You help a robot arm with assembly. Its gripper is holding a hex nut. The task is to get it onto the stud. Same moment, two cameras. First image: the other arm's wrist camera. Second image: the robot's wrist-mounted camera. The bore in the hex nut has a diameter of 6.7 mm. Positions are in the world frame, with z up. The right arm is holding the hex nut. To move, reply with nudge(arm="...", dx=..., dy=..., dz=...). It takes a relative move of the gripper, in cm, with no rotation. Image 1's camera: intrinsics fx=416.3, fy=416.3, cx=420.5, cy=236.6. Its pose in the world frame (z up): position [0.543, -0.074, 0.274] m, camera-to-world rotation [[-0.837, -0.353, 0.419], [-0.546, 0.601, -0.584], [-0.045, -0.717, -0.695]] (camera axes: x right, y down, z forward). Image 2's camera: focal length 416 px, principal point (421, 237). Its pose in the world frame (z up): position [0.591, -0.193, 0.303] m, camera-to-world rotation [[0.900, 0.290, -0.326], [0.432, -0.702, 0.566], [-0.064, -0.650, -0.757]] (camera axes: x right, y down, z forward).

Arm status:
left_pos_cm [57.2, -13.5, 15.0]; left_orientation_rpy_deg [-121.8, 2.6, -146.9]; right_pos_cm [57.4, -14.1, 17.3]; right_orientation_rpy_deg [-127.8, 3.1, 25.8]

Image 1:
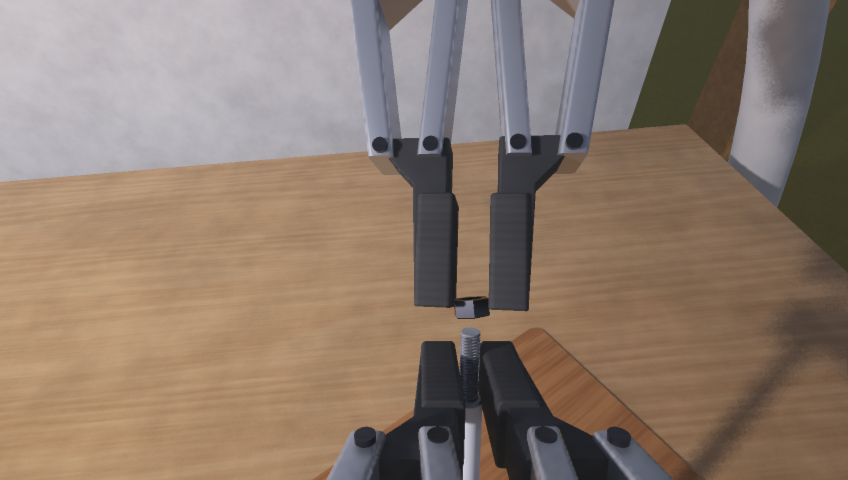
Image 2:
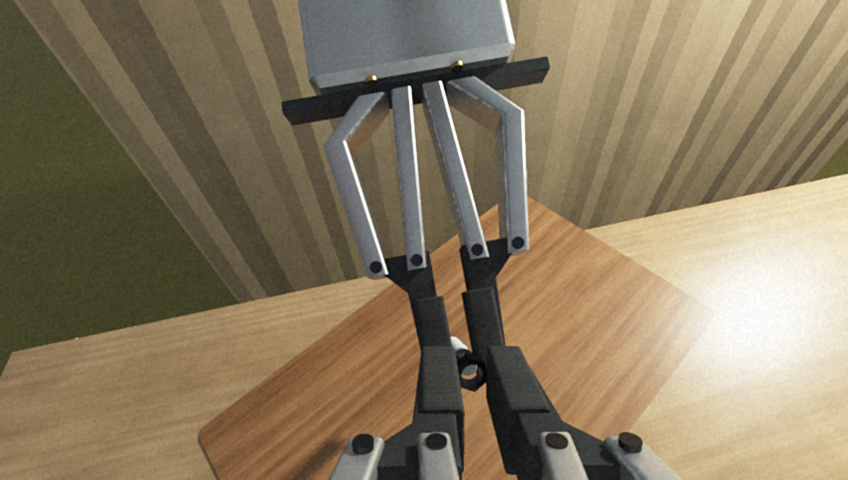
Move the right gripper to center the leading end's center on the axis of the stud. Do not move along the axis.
nudge(arm="right", dx=0.0, dy=0.0, dz=0.0)
